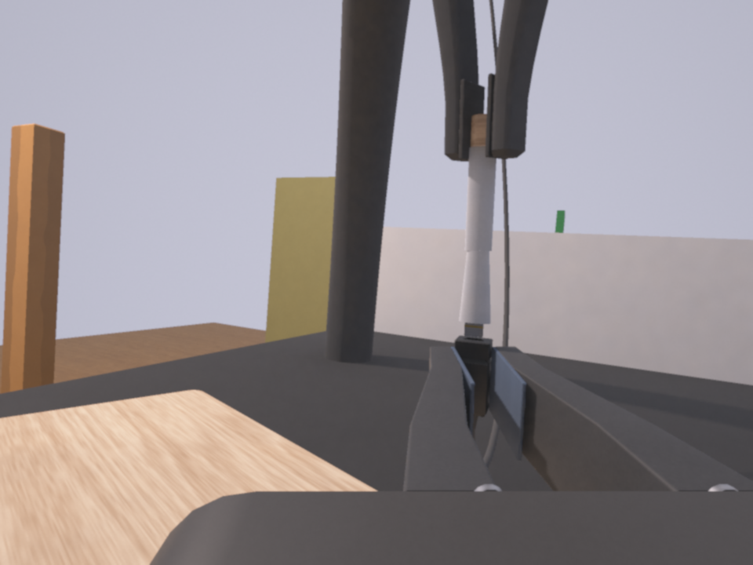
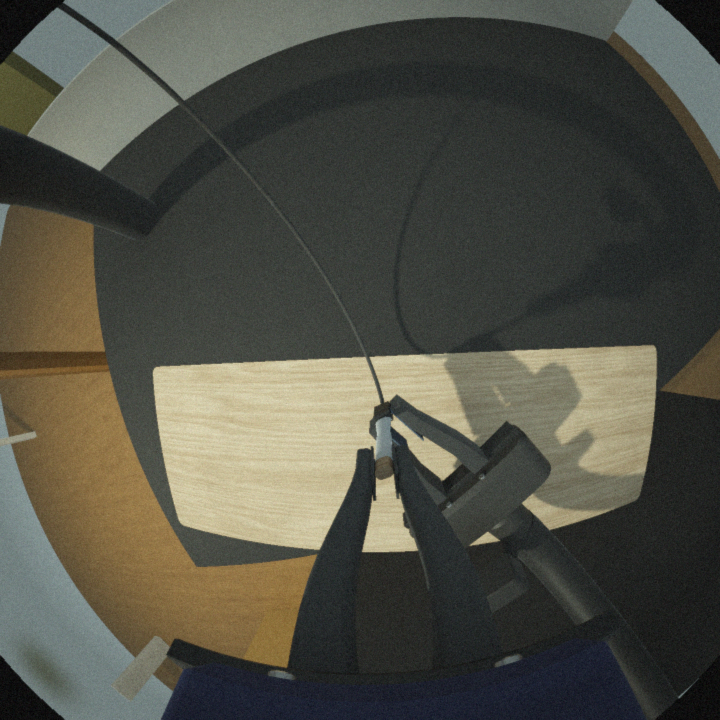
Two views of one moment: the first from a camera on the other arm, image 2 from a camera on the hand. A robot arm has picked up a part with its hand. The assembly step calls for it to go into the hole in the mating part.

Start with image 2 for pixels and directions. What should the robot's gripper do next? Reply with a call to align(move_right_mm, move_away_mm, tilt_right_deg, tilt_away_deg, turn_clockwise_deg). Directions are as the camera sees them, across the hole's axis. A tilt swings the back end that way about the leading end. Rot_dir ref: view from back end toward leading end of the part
align(0.0, 0.0, 0, 0, 0)
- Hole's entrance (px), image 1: (473, 339)
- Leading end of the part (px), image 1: (474, 335)
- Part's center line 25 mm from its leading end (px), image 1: (477, 264)
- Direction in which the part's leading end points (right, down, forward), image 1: [-0.02, 0.99, 0.12]
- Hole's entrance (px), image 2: (383, 418)
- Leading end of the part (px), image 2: (383, 419)
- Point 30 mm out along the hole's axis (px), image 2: (383, 435)
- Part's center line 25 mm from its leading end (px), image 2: (383, 432)
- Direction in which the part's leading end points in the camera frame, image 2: [0.07, -0.12, 0.99]
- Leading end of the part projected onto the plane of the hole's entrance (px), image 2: (383, 418)
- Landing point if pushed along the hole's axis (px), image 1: (473, 339)
